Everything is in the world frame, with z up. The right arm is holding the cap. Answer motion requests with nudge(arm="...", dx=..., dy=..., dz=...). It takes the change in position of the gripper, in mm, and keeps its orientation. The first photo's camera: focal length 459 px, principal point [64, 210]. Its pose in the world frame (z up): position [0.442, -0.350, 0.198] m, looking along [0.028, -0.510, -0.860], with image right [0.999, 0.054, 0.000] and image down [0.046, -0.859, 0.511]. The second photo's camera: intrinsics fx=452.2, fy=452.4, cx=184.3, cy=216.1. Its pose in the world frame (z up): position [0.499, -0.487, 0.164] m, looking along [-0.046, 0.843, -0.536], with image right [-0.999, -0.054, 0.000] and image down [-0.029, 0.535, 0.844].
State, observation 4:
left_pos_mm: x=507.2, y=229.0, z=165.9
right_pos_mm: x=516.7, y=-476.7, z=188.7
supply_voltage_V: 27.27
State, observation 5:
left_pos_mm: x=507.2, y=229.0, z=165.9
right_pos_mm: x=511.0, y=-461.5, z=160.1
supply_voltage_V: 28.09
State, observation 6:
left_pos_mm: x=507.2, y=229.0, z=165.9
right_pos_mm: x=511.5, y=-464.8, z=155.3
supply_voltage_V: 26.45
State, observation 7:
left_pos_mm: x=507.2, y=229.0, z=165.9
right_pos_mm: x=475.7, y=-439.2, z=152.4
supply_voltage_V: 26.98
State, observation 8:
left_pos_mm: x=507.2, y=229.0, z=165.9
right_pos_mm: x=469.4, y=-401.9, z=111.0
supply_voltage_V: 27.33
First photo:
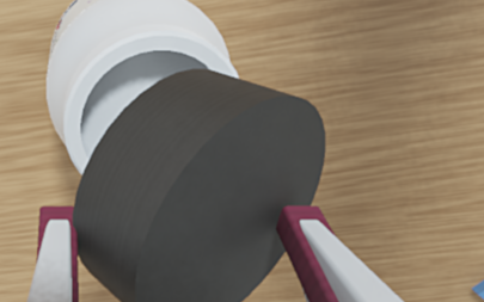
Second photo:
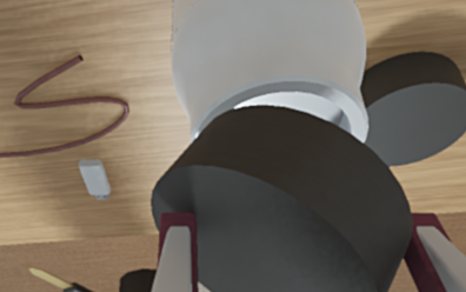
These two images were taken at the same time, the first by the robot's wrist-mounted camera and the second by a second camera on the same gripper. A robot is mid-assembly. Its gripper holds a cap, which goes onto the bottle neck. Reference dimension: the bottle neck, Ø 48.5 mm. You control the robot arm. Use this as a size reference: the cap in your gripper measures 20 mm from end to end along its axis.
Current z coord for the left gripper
165.9 mm
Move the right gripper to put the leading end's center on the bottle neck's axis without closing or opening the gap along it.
nudge(arm="right", dx=-0.4, dy=6.3, dz=0.0)
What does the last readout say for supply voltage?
27.33 V
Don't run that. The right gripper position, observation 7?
x=475.7, y=-439.2, z=152.4
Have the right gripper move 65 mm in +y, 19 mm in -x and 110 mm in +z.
nudge(arm="right", dx=-19.0, dy=65.0, dz=110.0)
